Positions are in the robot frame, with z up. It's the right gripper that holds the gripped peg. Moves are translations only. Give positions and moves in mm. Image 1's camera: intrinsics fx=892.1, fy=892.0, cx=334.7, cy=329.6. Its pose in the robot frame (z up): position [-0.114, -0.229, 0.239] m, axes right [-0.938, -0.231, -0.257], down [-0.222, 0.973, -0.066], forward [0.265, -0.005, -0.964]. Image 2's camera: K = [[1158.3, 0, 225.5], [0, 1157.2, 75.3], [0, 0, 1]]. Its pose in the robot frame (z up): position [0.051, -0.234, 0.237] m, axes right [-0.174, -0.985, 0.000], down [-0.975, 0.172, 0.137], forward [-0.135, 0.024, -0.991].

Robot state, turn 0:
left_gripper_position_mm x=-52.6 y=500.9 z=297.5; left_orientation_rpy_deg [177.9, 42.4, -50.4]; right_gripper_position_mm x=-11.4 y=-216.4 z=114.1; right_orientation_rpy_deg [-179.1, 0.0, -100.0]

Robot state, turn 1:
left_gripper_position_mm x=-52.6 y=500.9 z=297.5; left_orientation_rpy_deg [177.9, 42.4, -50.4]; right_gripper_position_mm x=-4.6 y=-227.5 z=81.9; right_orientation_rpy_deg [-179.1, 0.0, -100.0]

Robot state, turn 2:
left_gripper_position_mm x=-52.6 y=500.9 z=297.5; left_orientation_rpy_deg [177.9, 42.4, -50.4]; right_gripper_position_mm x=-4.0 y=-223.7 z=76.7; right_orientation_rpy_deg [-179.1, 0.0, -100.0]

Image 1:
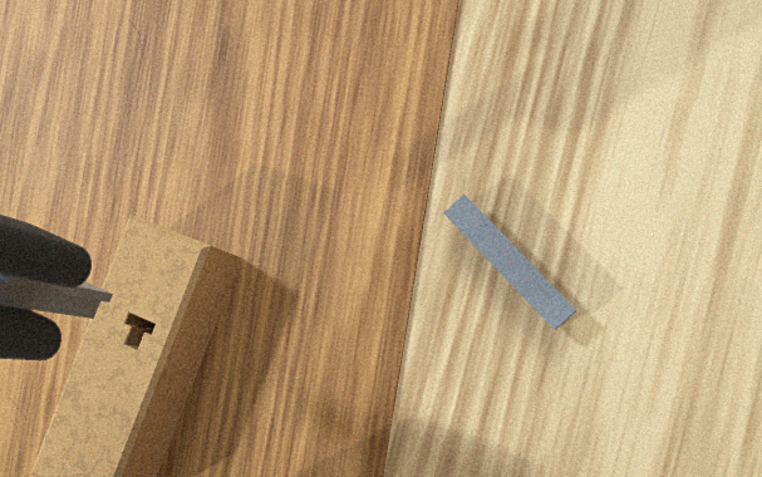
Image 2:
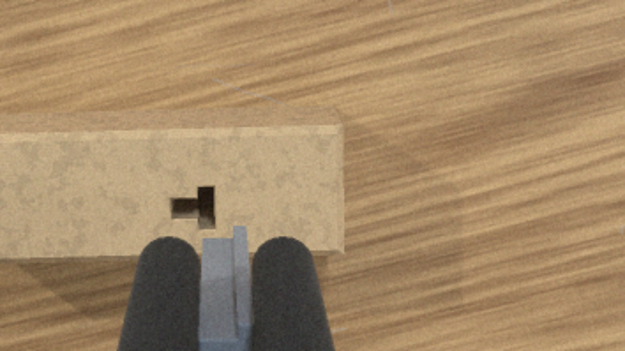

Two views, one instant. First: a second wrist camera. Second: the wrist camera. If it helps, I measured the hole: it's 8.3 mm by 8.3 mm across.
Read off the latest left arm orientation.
[177.9, 42.4, -50.4]

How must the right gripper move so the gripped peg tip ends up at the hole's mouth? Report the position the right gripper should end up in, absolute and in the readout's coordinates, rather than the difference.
x=-3.1 y=-217.7 z=51.1

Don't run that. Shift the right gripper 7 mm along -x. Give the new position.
x=-11.0 y=-223.7 z=76.7

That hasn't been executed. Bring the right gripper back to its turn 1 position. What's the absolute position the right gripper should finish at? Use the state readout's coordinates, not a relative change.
x=-4.6 y=-227.5 z=81.9
